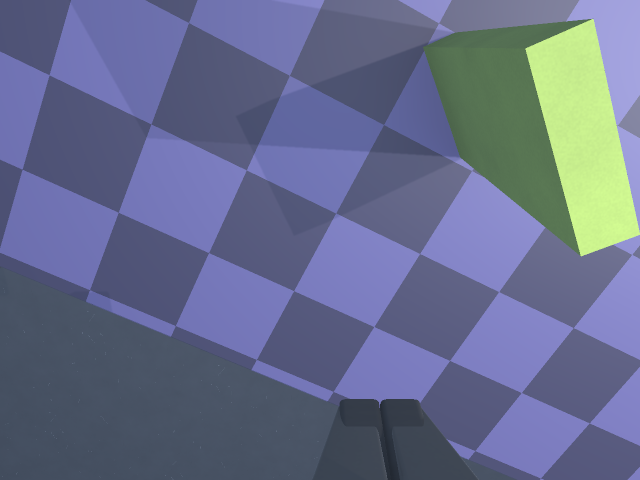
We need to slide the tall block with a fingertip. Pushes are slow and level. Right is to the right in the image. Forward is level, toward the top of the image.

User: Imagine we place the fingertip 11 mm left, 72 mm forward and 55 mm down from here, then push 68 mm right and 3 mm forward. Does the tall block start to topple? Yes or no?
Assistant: Yes
